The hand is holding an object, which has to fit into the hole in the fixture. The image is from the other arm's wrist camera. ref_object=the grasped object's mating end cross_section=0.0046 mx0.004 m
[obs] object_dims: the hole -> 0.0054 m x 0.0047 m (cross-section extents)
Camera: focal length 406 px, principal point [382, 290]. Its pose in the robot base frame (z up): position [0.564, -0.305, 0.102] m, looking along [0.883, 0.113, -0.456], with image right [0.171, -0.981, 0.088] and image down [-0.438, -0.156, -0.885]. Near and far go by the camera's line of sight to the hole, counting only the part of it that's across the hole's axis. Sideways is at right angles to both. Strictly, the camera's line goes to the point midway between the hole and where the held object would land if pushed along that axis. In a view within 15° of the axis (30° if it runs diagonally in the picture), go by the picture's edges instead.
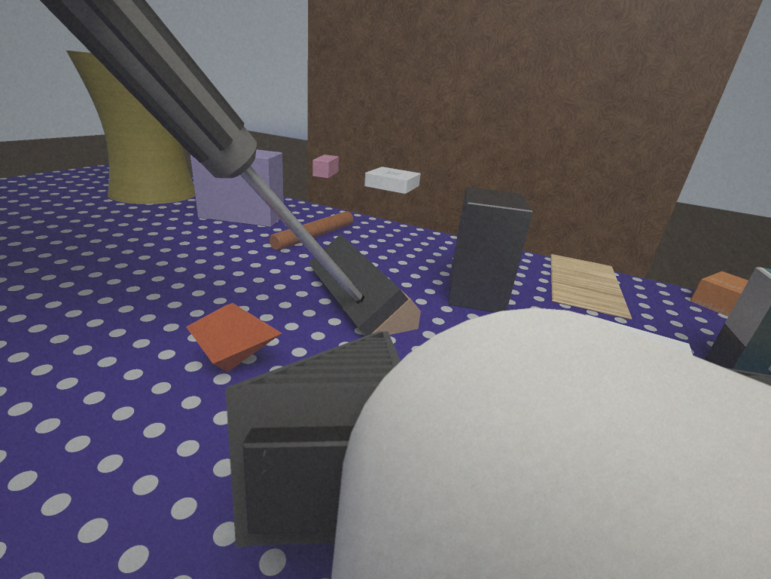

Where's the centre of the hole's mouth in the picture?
[360, 299]

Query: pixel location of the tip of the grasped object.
[358, 297]

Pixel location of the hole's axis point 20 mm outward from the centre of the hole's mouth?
[334, 272]

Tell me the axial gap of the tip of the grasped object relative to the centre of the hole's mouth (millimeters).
0 mm

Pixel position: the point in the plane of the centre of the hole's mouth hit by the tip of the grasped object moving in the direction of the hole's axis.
[358, 297]

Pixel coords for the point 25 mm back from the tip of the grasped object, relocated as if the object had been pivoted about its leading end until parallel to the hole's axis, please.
[326, 263]

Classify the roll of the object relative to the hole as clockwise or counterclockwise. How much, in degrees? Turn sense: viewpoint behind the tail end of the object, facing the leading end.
Hard to tell from this view: probably between 28° clockwise and 10° counterclockwise. A closer look or another angle would help.

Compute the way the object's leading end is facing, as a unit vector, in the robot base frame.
[0.45, -0.44, -0.77]

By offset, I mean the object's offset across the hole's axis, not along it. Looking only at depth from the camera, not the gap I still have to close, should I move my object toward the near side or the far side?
Toward the near side.

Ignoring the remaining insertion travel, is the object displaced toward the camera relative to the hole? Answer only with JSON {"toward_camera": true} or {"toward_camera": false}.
{"toward_camera": false}

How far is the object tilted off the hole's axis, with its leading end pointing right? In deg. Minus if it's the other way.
-1

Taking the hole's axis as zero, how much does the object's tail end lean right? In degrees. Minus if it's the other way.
+1

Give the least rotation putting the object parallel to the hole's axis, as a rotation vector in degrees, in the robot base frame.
[-4, 3, -4]

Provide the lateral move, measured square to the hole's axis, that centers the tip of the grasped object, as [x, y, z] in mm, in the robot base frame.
[-1.1, -0.8, 0.0]

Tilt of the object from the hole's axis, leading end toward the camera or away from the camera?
Away

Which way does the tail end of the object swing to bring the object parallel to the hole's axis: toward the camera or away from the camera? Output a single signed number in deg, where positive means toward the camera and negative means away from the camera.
-6
